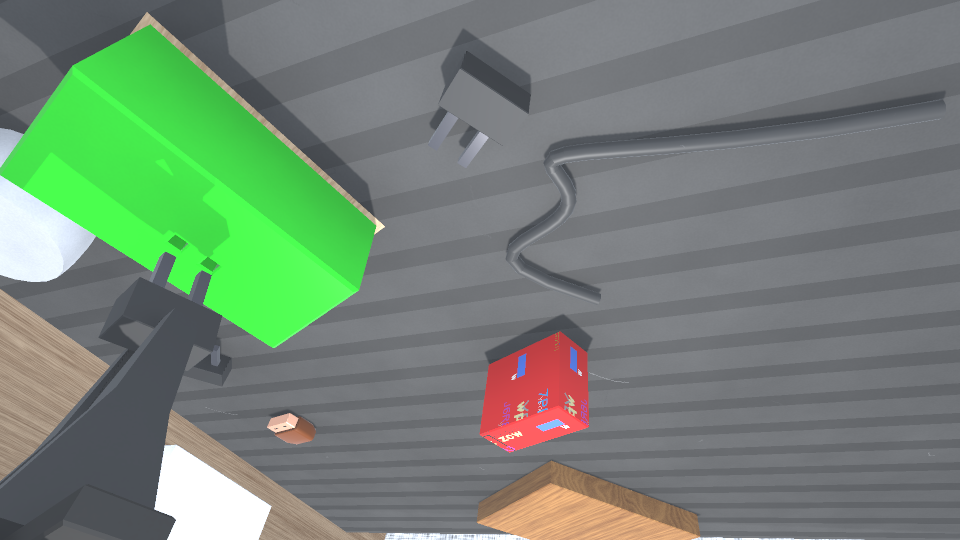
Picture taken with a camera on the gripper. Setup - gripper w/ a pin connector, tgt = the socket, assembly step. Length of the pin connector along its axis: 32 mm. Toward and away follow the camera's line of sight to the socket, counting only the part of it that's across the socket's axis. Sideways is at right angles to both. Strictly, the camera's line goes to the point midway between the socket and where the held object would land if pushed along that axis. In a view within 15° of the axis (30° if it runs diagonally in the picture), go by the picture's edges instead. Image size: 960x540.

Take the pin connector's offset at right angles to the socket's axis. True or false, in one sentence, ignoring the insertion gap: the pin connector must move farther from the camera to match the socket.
True, it must move farther from the camera.
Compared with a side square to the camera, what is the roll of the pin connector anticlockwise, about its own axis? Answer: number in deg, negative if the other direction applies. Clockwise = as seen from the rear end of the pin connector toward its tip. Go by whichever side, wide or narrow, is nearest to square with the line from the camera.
-18
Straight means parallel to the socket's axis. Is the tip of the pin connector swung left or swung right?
It's swung left.
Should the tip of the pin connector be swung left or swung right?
It should be swung right.
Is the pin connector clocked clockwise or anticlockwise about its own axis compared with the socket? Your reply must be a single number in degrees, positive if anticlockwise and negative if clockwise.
0
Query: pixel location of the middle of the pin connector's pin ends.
[186, 266]
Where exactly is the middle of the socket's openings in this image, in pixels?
[193, 255]
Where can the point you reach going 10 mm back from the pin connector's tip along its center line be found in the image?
[178, 288]
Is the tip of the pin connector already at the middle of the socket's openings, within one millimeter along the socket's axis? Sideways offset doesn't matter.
No
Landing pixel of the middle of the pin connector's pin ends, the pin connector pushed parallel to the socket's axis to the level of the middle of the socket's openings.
[196, 251]
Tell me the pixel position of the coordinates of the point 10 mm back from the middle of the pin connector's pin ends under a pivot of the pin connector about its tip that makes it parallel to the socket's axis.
[172, 286]
